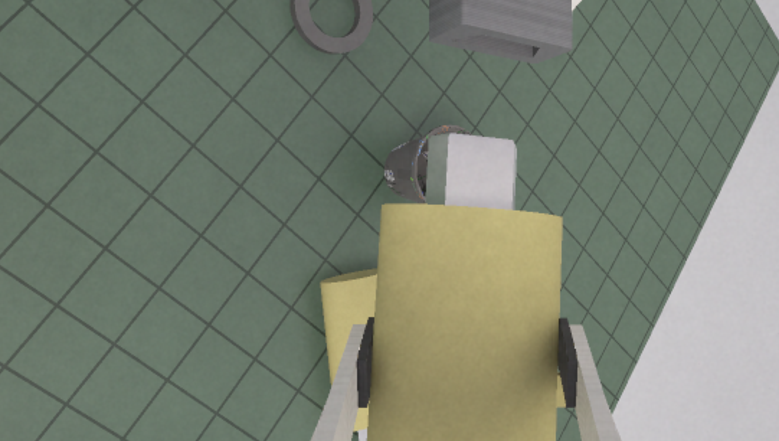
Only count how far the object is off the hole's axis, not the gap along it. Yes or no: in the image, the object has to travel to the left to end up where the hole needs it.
No
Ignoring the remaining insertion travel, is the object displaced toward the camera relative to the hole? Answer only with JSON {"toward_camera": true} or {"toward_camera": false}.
{"toward_camera": true}
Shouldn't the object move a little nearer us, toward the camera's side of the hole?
No
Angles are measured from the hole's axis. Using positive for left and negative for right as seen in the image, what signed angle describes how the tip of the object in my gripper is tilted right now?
-2°
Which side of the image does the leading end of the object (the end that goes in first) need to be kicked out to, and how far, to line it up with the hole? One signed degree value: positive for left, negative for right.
2°
